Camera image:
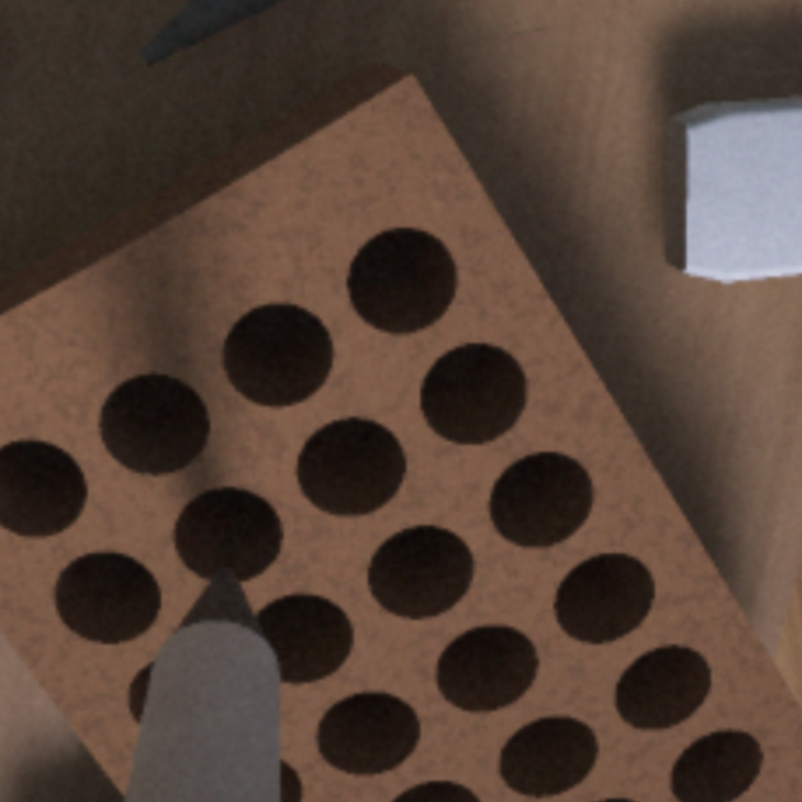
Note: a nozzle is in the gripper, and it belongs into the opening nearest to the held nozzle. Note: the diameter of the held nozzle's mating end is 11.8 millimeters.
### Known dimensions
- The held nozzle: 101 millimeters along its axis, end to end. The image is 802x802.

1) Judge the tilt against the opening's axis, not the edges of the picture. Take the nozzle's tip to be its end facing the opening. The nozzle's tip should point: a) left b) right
a
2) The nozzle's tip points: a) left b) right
b
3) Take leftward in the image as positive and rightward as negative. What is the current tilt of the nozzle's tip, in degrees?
-2°
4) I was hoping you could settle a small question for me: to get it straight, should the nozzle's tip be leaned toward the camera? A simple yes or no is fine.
Yes
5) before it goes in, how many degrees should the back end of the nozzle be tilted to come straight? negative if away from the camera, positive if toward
-2°
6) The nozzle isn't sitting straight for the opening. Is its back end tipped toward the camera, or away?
Toward
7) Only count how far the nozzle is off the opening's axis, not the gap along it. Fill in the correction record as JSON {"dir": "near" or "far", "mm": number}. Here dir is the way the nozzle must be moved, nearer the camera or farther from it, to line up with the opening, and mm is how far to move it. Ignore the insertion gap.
{"dir": "near", "mm": 5}
